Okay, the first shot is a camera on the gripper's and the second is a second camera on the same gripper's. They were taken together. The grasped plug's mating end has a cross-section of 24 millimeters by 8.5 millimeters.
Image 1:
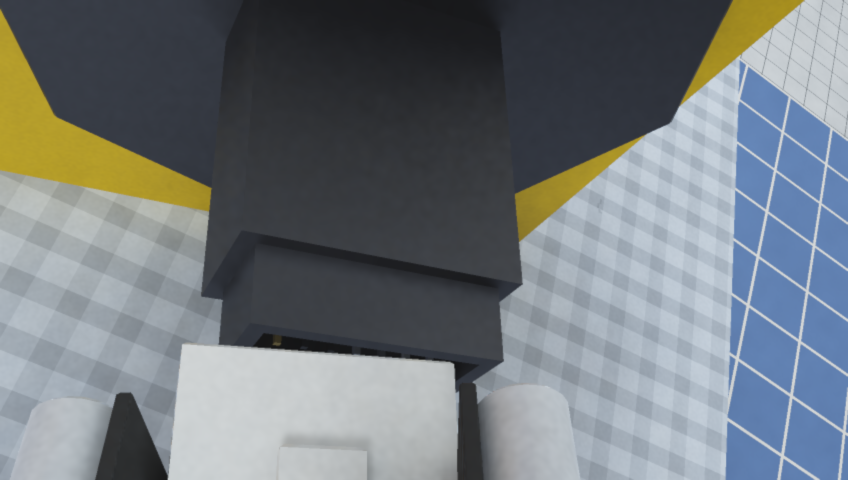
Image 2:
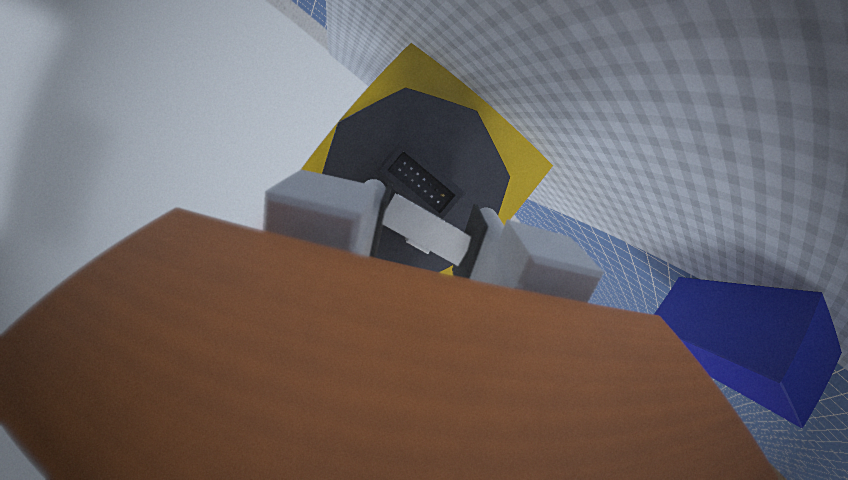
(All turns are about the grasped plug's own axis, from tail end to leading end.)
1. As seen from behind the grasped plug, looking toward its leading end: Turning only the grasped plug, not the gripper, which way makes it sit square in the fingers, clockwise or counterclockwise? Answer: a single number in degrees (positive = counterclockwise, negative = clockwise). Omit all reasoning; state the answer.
16
